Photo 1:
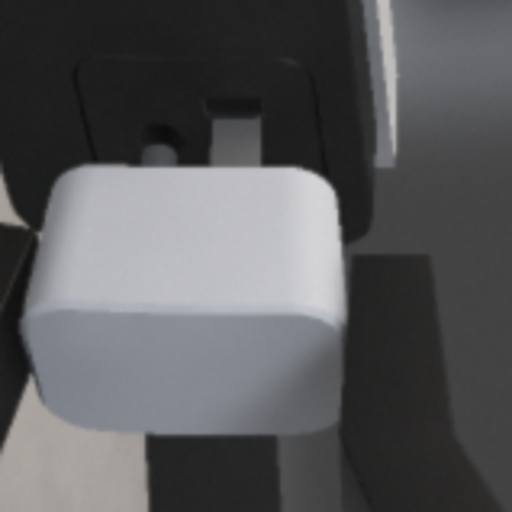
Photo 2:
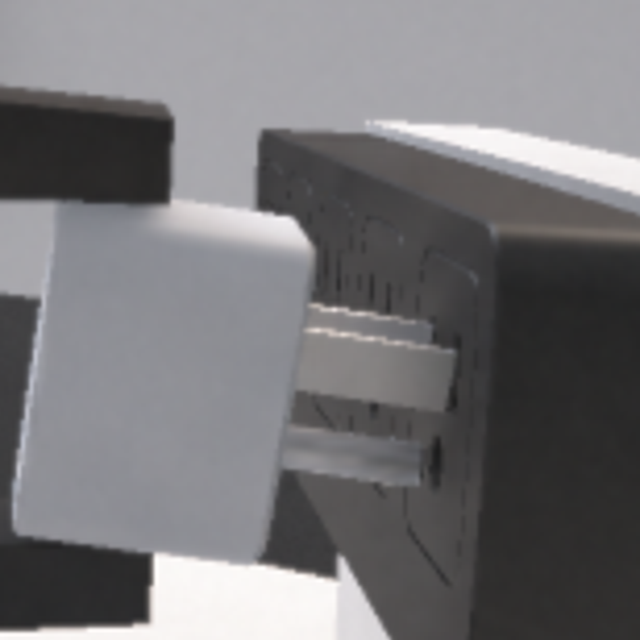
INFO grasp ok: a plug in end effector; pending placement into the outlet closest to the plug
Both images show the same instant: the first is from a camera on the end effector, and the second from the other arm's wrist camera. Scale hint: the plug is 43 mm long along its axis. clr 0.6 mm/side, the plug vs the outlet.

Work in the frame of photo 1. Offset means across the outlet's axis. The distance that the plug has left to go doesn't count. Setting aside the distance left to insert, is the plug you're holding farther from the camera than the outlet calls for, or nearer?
Farther

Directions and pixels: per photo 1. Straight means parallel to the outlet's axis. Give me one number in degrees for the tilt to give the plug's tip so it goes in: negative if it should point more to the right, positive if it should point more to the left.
-6°

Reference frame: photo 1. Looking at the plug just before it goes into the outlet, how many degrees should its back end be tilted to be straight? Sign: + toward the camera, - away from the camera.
-2°

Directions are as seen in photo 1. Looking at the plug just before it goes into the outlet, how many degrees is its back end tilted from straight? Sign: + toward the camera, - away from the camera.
+2°

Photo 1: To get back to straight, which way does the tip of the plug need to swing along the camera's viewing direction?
Toward the camera

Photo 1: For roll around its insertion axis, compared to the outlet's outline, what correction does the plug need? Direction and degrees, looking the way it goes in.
Counterclockwise 4°
